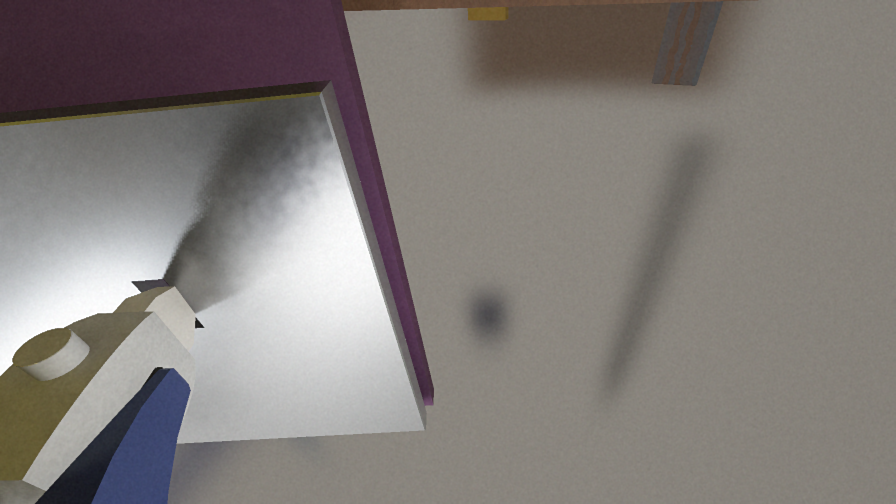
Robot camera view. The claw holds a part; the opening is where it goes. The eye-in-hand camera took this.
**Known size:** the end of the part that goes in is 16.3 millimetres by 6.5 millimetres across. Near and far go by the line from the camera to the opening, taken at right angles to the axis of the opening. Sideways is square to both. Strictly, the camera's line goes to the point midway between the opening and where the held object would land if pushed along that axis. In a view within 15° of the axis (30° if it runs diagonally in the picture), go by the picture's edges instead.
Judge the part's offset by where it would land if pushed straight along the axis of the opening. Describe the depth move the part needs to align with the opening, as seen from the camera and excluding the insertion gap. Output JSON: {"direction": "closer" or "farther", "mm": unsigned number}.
{"direction": "farther", "mm": 3.2}
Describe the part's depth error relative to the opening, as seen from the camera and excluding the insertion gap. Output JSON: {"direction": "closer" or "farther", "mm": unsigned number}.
{"direction": "closer", "mm": 3.2}
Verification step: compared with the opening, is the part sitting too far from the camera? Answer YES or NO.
NO
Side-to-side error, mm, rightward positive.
0.7 mm
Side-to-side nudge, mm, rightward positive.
-0.7 mm
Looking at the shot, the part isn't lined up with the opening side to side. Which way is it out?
Right
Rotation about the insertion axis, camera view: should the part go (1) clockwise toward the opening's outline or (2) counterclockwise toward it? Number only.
2
